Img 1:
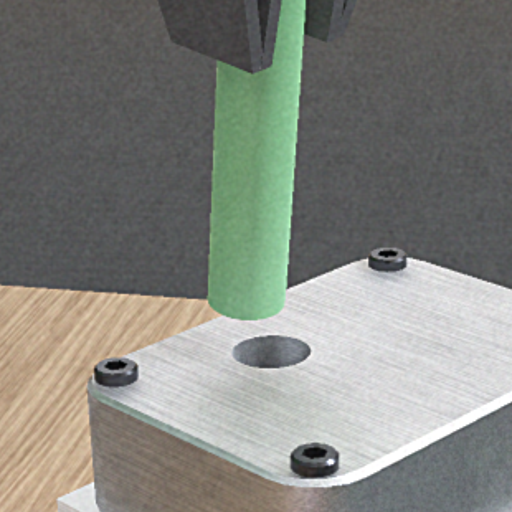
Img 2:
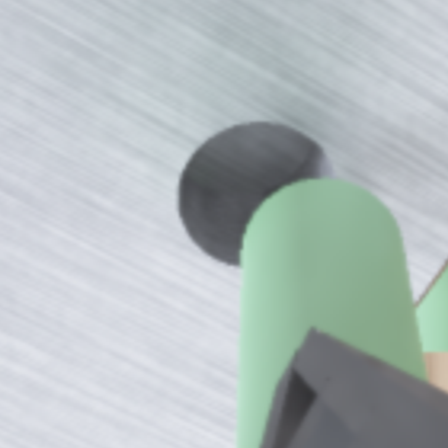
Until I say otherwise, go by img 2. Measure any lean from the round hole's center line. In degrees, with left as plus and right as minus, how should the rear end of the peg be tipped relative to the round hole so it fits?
-4°
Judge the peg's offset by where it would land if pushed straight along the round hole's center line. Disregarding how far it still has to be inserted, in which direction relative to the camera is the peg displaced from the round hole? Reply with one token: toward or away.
away
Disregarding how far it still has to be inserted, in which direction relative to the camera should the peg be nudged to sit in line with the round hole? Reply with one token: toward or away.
toward
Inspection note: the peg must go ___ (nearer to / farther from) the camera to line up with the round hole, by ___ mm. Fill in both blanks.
Nearer to, 2.0 mm
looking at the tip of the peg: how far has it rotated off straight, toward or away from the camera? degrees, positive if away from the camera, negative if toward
+8°
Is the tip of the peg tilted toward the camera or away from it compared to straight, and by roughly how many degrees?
Away from the camera, 8°
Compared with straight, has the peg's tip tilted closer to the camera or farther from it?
Farther from the camera.
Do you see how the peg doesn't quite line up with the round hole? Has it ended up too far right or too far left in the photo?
It's ended up too far right.
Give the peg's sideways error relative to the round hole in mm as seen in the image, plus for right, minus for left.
+3.3 mm
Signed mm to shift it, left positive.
3.3 mm
